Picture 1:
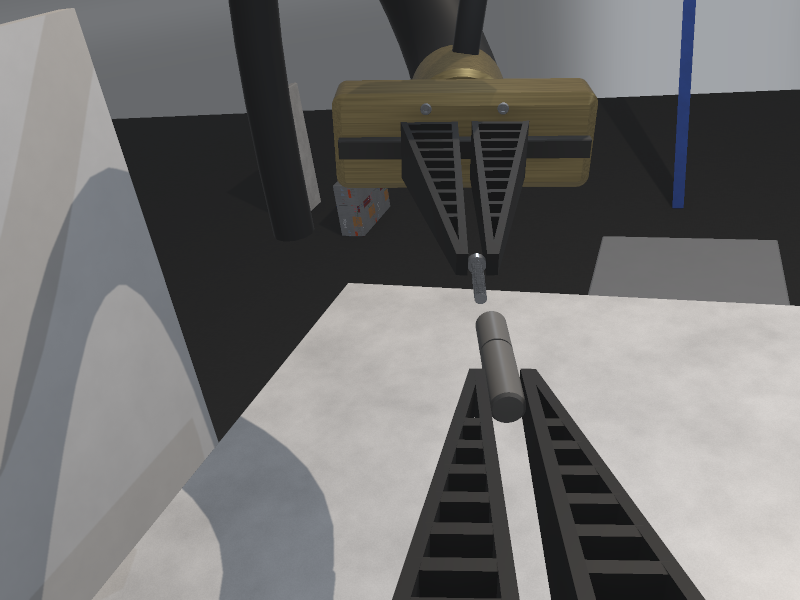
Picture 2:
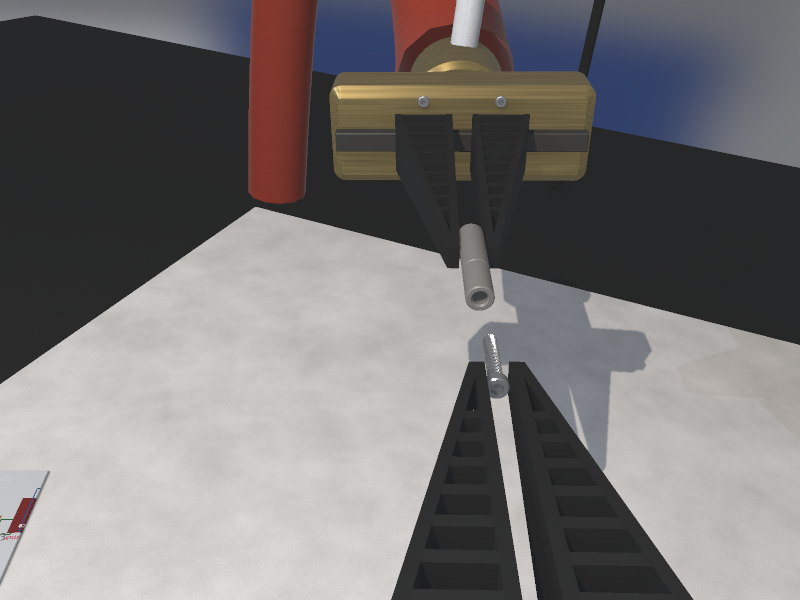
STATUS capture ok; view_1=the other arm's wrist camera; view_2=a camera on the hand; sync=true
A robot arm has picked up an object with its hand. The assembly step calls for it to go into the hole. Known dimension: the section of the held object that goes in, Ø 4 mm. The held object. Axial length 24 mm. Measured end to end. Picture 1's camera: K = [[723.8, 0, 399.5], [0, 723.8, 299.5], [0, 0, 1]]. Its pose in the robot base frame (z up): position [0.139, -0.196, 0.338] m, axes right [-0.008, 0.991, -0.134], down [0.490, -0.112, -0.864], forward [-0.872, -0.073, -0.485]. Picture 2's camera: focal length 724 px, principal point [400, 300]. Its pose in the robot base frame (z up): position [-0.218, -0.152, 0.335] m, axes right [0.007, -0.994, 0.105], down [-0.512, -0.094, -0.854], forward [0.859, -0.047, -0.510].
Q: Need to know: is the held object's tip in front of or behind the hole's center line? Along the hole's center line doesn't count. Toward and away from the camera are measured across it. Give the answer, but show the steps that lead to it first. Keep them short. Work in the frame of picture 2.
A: Picture 2: leading end at [489, 339], hole at [480, 299]
Picture 1: leading end at [480, 299], hole at [490, 323]
Let g be the gap along the axis, d the offset away from picture 2's camera, and s the offset to the right in picture 2
s ≈ 0.9 mm
In picture 2 it looks 11.4 mm out along the axis: 0.55 g + 0.84 d = 11.4
In picture 1 it looks 8.0 mm out along the axis: 0.49 g - 0.8 d + 0.33 s = 8.0
Solving: g = 18.3 mm, d = 1.6 mm
Final answer: behind
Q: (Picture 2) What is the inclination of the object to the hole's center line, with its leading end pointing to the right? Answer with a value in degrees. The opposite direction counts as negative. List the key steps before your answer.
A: Leading end at [489, 339]
20 mm back along its center line: [495, 380]
If it were straight, that would be at [497, 386]
The difference has a component of 0.3 px to the left
At about 4.02 px/mm, that's 0.3 / 4.02 = 0.1 mm
Its rear end leans asin(0.1 / 20) = 0° that way
Final answer: 0
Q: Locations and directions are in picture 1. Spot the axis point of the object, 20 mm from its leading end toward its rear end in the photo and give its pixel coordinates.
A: [477, 266]
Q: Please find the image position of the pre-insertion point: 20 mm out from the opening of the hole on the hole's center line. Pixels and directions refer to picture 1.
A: [484, 292]
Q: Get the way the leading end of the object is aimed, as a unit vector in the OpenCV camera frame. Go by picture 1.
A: [-0.03, 0.54, -0.84]
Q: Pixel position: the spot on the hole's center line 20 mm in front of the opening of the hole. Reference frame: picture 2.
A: [486, 339]
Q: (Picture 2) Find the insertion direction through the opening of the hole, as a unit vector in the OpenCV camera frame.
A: [0.01, -0.54, 0.84]
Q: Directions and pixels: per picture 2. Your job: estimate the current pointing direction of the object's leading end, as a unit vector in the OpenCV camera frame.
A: [0.03, -0.46, 0.88]
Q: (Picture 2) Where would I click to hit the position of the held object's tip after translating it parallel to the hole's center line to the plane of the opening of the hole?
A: [484, 303]
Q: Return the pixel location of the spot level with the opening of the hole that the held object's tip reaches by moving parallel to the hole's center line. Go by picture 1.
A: [486, 328]
